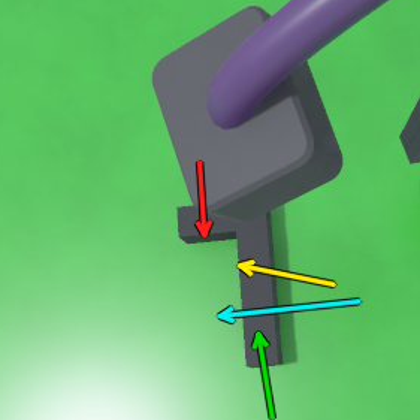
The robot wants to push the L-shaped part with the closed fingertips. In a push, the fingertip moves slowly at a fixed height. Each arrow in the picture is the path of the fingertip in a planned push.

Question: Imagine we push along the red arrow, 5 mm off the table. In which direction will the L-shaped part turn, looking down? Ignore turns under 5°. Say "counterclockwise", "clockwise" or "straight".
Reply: counterclockwise
